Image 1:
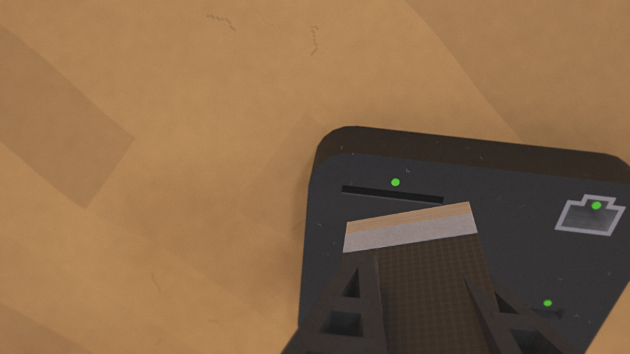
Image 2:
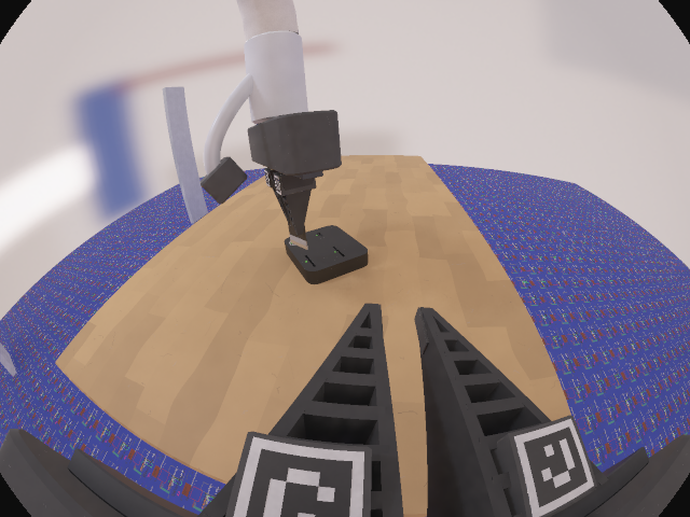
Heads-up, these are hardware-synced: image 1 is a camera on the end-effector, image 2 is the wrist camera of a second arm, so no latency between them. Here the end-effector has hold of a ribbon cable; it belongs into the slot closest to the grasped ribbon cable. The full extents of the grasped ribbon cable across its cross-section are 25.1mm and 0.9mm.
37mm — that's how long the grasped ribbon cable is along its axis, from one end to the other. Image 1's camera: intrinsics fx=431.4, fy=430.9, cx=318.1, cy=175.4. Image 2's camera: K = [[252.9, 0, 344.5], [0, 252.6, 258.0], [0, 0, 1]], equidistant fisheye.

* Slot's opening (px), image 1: x=392, y=195
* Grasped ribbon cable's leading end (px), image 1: x=406, y=214
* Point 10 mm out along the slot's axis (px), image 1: x=394, y=217
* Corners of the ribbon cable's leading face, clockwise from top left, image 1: x=347, y=222, x=468, y=201, x=468, y=205, x=349, y=225
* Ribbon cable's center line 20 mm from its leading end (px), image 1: x=409, y=282
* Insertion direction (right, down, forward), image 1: [0.09, -0.51, 0.86]
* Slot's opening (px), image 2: x=310, y=260
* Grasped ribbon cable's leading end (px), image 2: x=299, y=245
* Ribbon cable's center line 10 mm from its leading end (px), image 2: x=297, y=237
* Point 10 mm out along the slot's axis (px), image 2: x=308, y=252
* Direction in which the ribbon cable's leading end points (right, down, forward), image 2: [0.03, 0.82, 0.57]
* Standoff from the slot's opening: 21.2 mm
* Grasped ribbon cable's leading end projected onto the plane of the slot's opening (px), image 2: x=302, y=263
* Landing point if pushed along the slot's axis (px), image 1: x=399, y=164
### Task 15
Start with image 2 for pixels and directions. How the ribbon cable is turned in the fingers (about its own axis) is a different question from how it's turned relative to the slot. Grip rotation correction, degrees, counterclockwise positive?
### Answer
-22°
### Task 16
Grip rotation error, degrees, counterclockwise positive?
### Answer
+22°
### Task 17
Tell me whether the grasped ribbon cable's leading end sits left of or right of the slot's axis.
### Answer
Left
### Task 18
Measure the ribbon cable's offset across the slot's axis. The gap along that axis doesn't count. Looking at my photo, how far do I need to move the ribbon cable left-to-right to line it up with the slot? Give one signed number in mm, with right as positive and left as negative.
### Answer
+8.9 mm
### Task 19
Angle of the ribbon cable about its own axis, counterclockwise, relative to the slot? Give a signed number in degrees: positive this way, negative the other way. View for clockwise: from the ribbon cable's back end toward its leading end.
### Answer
22
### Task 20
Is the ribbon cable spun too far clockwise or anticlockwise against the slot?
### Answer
anticlockwise
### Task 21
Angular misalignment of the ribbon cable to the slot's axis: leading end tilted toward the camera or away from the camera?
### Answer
Away
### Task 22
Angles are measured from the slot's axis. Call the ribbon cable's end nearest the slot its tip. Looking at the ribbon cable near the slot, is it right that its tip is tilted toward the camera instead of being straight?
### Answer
No
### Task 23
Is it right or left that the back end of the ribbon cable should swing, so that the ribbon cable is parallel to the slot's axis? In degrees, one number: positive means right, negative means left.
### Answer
-1
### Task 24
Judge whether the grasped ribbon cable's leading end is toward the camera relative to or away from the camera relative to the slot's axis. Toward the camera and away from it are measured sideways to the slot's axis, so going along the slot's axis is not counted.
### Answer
Toward
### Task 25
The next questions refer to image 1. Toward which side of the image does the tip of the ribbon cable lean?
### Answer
Right
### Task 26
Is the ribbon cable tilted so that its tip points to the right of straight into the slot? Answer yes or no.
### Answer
yes
